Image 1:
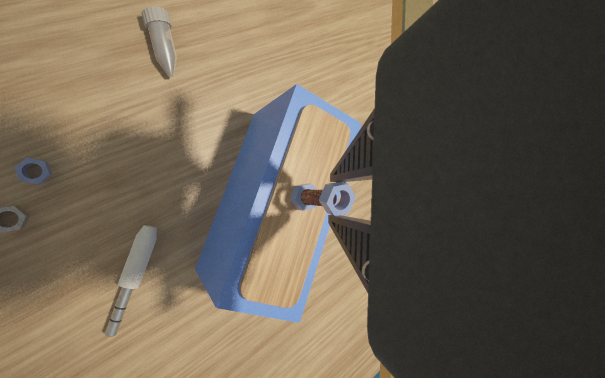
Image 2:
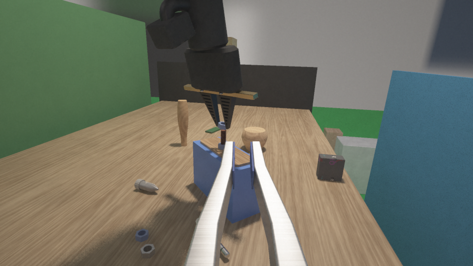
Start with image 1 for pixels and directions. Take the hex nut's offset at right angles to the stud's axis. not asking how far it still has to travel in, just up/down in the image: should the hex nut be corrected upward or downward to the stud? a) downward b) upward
a
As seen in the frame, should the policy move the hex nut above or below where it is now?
Below
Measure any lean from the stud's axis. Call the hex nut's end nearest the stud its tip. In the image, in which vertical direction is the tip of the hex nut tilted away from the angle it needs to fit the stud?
Up
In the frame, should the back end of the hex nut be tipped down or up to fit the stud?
up
